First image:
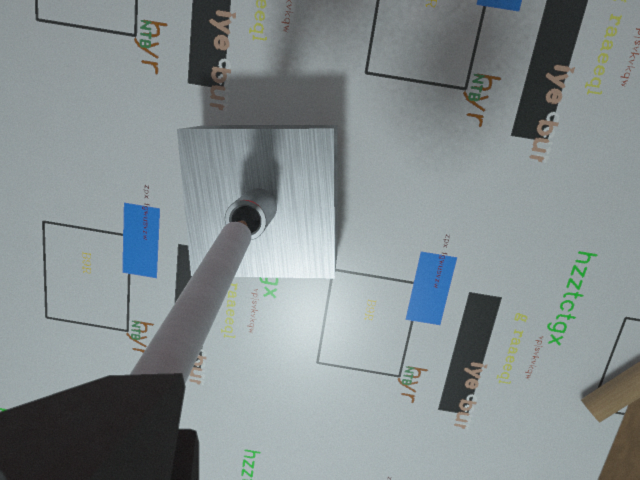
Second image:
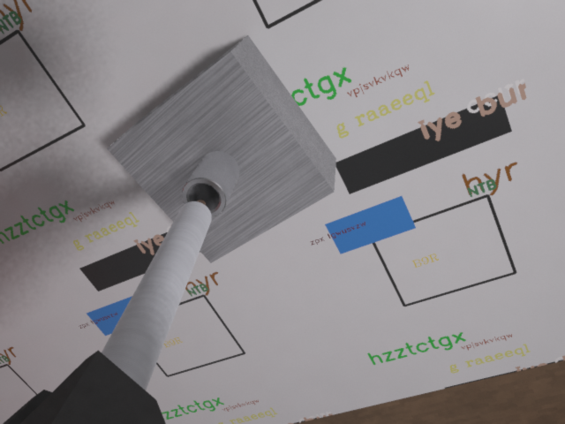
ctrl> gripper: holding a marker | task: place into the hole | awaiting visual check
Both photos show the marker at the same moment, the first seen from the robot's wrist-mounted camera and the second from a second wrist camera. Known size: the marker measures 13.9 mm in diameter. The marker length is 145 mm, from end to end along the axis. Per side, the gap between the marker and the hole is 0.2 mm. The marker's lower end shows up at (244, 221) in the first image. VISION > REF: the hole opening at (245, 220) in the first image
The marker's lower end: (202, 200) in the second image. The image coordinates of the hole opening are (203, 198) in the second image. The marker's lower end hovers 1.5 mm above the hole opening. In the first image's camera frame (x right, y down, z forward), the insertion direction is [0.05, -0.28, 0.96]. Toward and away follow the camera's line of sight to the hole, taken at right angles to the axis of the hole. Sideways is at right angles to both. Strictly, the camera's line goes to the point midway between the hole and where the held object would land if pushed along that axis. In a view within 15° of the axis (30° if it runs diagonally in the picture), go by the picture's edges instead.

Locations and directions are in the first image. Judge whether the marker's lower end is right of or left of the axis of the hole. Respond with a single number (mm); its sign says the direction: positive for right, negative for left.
-0.1
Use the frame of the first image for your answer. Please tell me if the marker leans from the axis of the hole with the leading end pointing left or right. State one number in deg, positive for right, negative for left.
-1
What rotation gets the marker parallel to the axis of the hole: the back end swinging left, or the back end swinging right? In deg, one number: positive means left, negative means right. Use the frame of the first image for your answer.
1
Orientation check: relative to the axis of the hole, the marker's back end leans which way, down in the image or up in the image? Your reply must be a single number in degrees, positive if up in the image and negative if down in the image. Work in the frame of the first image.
-7
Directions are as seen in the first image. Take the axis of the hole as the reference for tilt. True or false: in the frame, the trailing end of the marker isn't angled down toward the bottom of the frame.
False
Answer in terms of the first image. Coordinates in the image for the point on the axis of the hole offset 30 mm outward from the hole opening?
(228, 238)
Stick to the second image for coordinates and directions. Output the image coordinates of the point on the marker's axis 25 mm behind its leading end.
(191, 223)
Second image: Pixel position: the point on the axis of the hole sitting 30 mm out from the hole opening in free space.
(184, 232)
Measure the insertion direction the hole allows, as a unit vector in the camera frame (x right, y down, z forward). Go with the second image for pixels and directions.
[0.12, -0.49, 0.87]
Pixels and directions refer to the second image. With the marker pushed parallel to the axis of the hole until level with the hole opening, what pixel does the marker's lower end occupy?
(203, 198)
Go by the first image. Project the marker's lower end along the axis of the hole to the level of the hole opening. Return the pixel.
(245, 220)
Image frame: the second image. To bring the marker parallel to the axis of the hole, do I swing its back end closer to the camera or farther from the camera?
Farther
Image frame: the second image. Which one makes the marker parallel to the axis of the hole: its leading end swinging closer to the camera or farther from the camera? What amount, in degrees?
7° closer
